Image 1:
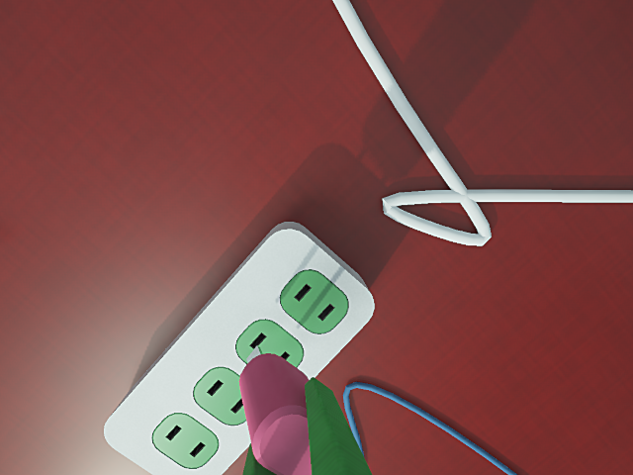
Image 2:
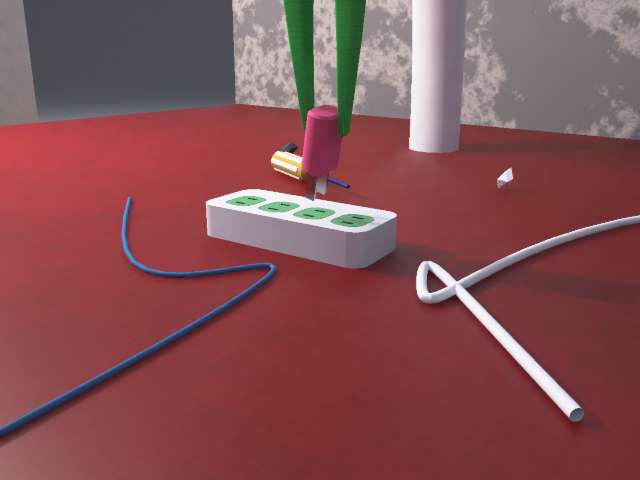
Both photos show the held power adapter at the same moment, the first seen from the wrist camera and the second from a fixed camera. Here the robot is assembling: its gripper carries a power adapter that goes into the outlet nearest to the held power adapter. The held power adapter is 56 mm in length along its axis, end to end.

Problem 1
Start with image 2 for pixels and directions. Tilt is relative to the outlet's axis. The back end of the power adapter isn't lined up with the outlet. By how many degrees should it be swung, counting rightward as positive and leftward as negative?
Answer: -7°
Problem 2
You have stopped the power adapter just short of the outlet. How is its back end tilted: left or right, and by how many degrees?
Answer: Right, 7°
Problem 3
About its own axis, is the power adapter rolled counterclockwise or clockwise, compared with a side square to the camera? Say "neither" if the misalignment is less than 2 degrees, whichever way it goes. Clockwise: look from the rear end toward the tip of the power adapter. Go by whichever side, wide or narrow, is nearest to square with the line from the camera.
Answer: Clockwise
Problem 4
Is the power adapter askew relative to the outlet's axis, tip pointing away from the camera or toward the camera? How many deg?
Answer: Away, 13 degrees
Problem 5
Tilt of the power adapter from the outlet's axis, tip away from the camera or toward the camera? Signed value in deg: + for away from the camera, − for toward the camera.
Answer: +13
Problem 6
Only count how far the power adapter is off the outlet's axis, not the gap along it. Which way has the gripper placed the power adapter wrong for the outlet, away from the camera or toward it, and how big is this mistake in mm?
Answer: Away from the camera, 1 mm.
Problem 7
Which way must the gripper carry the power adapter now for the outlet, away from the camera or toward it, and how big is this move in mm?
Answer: Toward the camera, 1 mm.
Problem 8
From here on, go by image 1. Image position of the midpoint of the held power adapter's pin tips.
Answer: (266, 361)
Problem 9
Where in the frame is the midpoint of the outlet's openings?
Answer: (269, 350)
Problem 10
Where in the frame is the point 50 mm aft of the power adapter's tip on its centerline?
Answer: (297, 437)
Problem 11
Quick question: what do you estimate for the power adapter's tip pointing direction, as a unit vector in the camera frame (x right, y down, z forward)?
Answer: [-0.29, -0.11, 0.95]
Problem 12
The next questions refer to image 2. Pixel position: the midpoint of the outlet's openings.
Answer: (314, 213)
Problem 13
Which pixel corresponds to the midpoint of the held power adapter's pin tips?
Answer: (315, 196)
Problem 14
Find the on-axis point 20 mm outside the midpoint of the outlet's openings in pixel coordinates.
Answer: (314, 181)
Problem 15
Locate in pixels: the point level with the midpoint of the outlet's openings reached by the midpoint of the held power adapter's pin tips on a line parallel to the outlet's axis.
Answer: (315, 212)
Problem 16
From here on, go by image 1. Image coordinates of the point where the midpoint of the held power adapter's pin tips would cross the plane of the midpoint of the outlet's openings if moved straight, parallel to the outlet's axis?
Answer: (268, 348)
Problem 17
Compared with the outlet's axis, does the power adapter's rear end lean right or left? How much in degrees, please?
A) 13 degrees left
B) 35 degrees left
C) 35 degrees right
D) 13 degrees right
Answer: D
